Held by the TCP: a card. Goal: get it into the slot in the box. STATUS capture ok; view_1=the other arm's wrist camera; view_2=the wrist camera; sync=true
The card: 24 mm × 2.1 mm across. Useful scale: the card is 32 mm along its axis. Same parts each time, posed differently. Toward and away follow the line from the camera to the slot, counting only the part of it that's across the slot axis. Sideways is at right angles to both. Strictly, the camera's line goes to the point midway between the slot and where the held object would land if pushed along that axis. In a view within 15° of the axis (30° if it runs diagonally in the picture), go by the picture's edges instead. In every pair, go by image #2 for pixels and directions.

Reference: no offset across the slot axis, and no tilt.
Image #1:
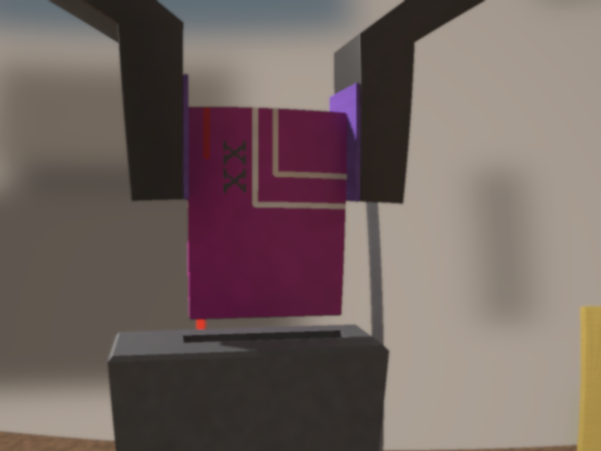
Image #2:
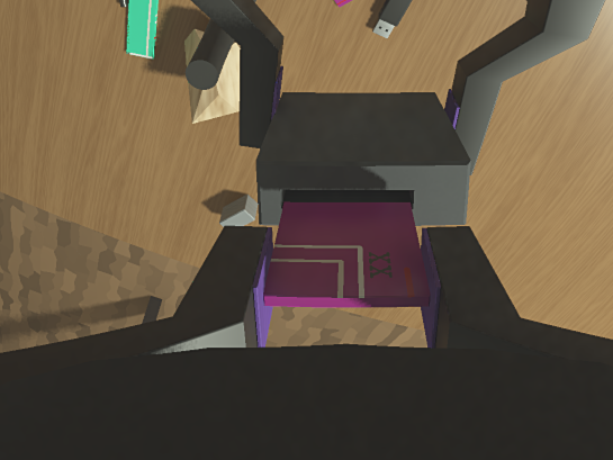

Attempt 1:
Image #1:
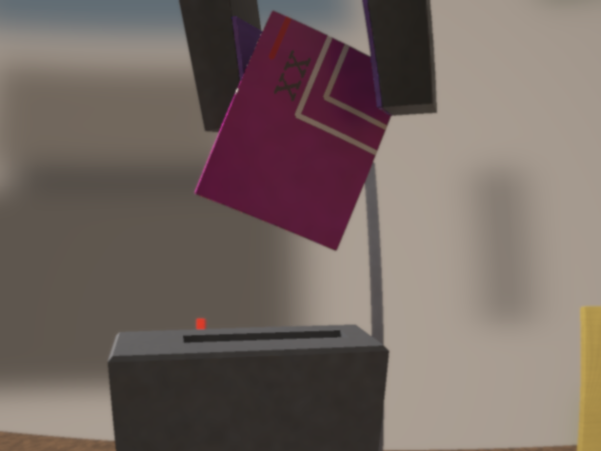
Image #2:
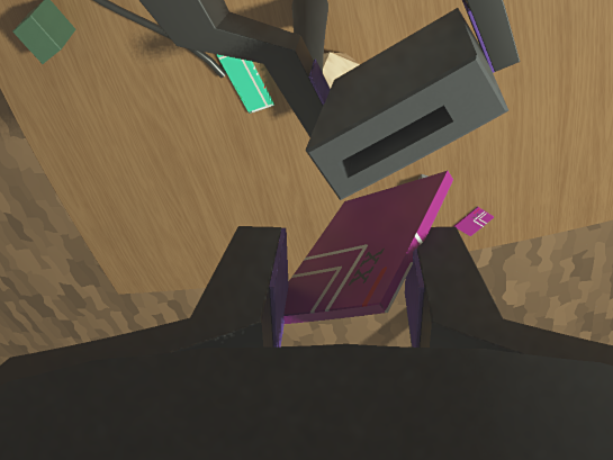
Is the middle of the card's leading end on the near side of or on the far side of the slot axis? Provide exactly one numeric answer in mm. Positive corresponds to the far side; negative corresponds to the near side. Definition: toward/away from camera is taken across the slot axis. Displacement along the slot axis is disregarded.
1.9

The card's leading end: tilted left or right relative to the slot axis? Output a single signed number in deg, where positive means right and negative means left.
18

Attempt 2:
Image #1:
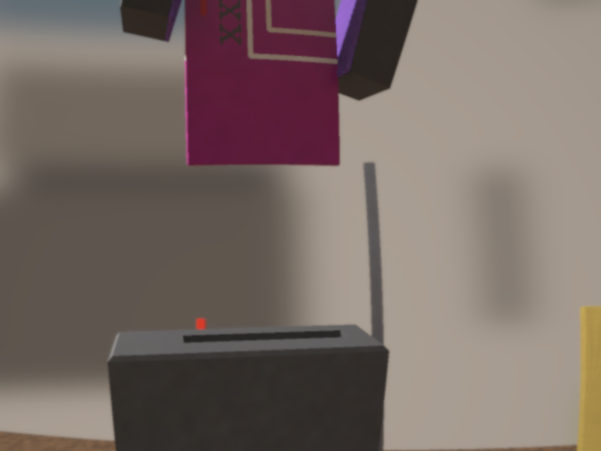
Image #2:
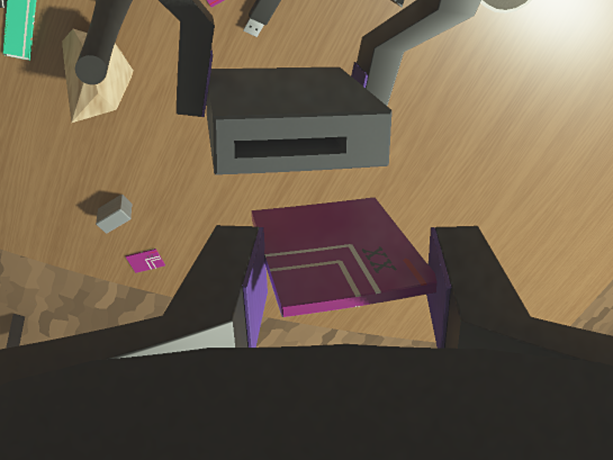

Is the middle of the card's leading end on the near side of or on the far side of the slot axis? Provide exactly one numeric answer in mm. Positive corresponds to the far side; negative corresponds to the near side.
2.7

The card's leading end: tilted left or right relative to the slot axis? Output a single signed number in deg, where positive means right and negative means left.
-1

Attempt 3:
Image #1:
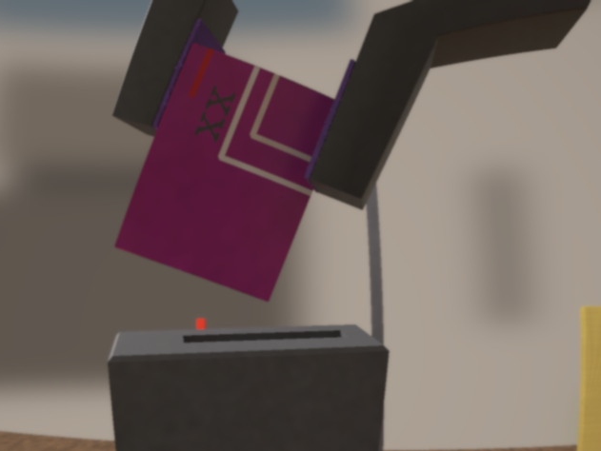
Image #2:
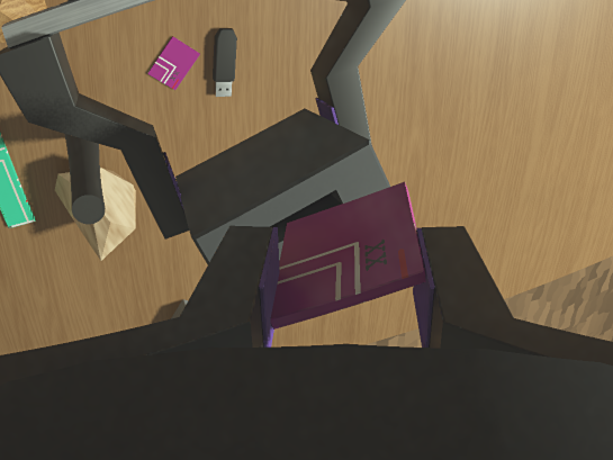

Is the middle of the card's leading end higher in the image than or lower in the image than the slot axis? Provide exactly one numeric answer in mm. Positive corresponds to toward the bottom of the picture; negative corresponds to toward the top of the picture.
-6.8

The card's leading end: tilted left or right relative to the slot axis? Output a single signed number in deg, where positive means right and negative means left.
19
